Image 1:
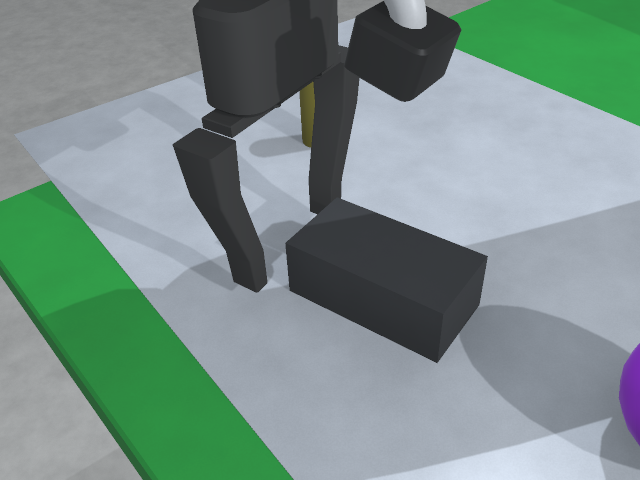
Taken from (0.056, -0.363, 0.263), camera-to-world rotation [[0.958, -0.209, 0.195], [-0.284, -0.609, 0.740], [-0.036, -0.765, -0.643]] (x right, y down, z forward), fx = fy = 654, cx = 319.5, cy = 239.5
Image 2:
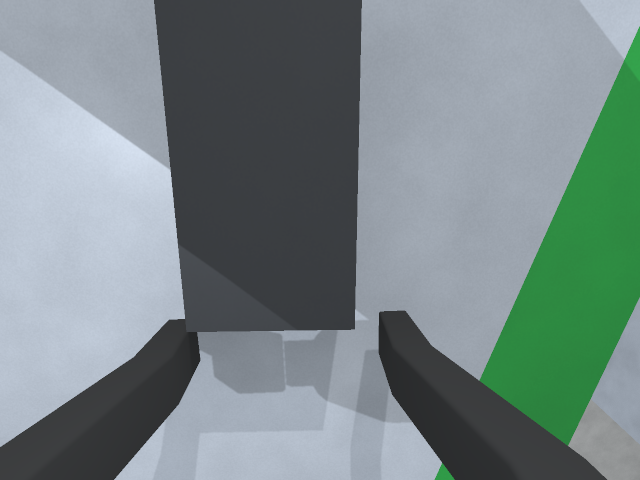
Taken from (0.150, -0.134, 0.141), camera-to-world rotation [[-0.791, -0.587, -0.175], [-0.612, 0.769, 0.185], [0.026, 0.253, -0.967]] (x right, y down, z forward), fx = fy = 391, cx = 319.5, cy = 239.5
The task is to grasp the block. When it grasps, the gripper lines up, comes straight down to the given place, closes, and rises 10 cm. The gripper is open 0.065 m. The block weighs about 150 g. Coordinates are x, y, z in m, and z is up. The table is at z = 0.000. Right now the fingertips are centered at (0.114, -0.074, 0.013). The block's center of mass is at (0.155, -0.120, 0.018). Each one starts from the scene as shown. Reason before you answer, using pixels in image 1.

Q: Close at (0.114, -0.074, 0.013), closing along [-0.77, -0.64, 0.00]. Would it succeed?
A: Open fingertips: (256, 276) and (320, 215)
Their height above the table: 0.013 m
Way in: clear.
Between the pads: nothing. They close 0.005 m to the side of it.
Answer: No

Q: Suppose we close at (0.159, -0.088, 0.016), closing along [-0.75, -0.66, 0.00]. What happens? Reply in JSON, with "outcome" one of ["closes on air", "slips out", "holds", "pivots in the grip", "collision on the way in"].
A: Open fingertips: (343, 272) and (396, 209)
Their height above the table: 0.016 m
Way in: a finger hits the block at (355, 251).
Answer: {"outcome": "collision on the way in"}
